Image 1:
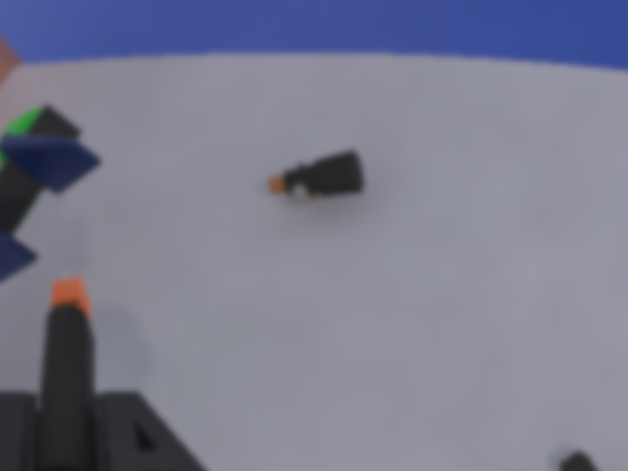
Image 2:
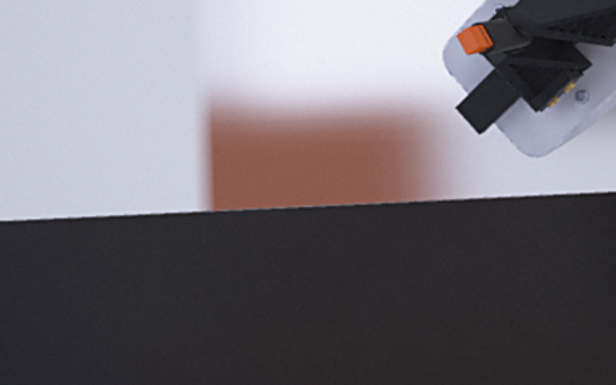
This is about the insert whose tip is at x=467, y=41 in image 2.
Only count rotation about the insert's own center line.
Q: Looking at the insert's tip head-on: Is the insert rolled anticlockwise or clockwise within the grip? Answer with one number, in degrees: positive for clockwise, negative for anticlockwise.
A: 14
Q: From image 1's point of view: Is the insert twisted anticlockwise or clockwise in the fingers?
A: Anticlockwise
